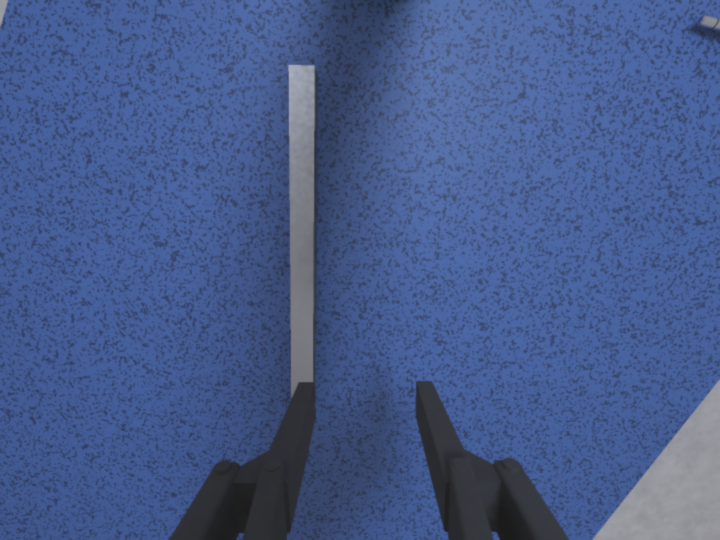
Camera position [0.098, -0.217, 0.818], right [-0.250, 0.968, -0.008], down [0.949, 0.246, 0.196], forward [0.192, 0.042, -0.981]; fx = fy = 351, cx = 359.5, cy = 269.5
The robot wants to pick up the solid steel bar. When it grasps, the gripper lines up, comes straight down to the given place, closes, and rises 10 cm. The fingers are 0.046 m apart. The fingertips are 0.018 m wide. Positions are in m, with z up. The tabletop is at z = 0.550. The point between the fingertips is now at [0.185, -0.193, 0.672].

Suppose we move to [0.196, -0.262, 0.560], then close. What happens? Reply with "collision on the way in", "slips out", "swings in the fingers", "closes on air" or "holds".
collision on the way in
